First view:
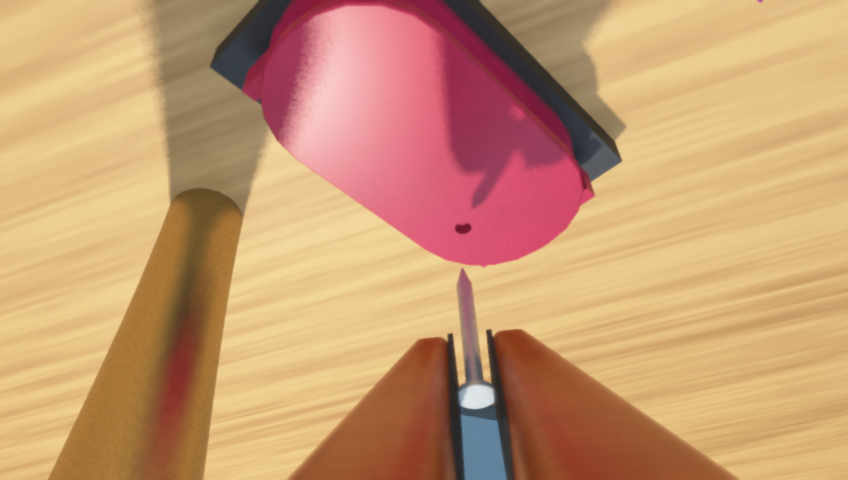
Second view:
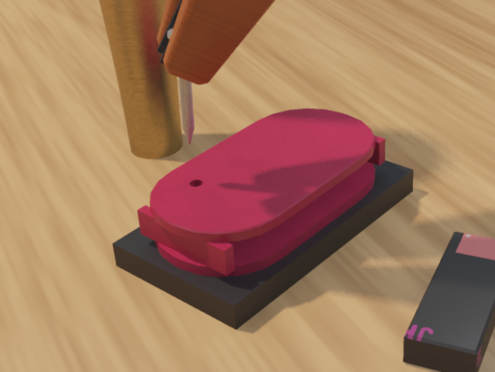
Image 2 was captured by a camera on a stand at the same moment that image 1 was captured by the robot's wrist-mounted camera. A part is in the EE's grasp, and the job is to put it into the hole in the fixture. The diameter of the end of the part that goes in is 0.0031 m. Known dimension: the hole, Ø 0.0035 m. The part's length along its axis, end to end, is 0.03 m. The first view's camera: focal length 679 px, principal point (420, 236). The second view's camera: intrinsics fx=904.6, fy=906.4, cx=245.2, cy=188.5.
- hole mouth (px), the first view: (463, 228)
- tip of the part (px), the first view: (462, 268)
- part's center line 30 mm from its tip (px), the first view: (476, 396)
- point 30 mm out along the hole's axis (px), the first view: (475, 344)
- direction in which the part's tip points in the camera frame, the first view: [-0.03, -0.67, 0.74]
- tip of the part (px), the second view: (189, 144)
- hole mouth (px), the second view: (196, 183)
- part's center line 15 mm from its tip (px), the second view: (185, 90)
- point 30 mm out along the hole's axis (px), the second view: (183, 77)
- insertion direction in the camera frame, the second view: [0.07, 0.85, 0.52]
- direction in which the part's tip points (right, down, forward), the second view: [0.03, 0.85, 0.52]
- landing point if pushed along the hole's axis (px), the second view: (194, 181)
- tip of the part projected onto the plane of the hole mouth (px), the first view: (458, 229)

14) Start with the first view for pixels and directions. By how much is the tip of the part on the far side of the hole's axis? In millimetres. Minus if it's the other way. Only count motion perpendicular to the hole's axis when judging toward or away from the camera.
0.4

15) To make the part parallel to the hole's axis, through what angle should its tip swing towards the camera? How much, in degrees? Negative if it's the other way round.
2

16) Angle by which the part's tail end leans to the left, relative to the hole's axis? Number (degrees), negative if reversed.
-1

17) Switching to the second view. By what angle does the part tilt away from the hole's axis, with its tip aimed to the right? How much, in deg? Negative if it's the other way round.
-2

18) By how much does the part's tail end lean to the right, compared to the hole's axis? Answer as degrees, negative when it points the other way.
2
